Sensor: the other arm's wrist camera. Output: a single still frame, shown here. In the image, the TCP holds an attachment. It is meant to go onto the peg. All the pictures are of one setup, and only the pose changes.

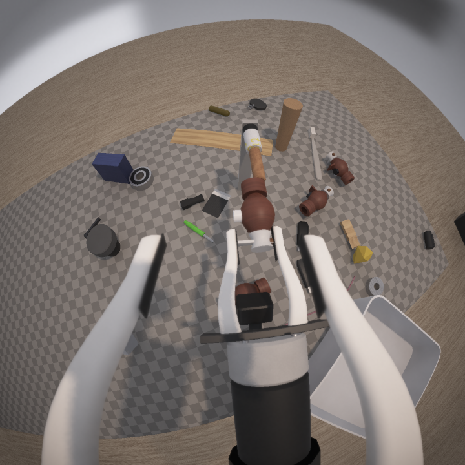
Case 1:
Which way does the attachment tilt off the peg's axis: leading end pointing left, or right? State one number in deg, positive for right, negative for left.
0
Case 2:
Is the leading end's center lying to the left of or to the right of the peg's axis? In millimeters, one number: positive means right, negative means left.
-7
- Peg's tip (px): (259, 181)
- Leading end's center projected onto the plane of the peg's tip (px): (252, 181)
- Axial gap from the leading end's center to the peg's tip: 3 mm

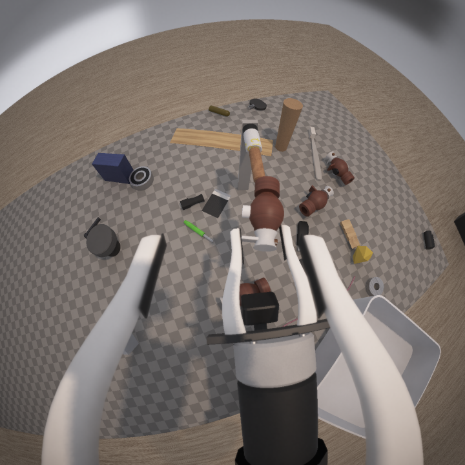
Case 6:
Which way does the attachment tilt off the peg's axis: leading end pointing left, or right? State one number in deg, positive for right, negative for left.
10
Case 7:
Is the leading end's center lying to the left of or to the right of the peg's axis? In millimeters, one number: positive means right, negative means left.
6
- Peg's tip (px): (259, 181)
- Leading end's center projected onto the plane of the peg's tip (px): (266, 179)
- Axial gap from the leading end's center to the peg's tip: 4 mm

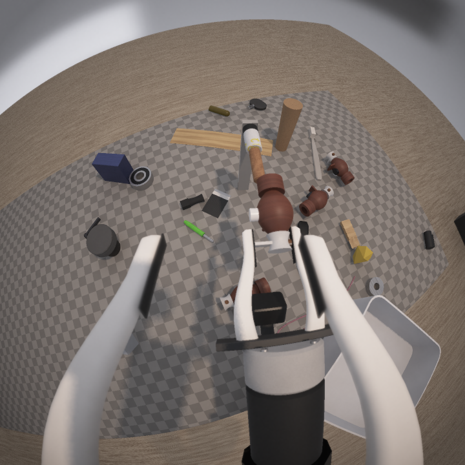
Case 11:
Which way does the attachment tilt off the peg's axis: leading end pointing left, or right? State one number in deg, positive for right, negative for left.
1
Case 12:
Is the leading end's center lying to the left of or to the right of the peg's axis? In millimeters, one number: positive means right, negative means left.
9
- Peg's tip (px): (259, 181)
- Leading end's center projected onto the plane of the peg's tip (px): (267, 172)
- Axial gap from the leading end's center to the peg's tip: 8 mm
